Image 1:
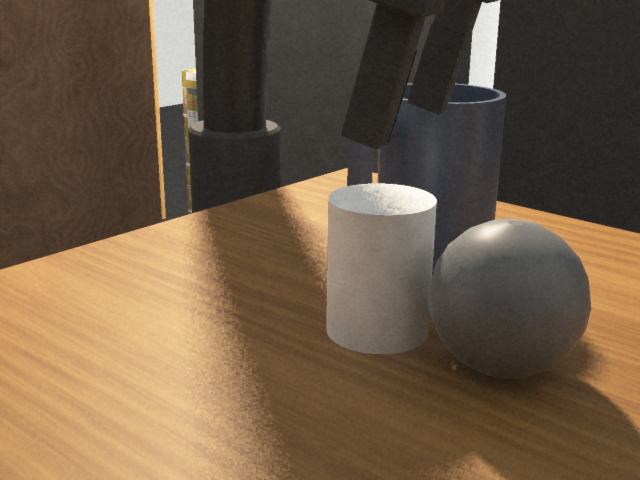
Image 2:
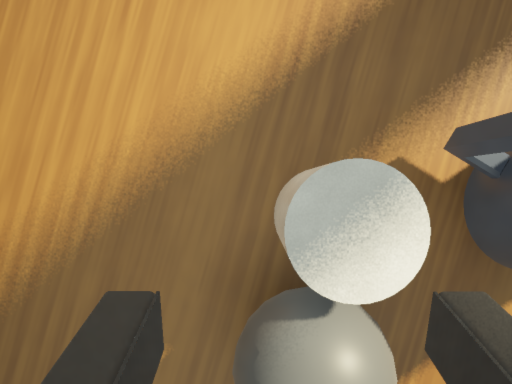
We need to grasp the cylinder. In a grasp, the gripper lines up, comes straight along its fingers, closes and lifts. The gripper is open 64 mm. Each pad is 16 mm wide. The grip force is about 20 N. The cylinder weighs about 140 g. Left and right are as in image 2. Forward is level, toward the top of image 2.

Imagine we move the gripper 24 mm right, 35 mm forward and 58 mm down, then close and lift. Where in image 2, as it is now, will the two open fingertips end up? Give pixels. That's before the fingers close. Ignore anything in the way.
(257, 179) and (420, 179)

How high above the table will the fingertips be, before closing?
56 mm

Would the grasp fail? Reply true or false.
false

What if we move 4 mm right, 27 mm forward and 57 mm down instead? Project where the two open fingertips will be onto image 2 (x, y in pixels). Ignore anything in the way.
(207, 200) and (371, 201)

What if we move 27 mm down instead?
(183, 289) and (388, 290)

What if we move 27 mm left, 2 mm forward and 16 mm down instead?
(81, 294) and (308, 295)
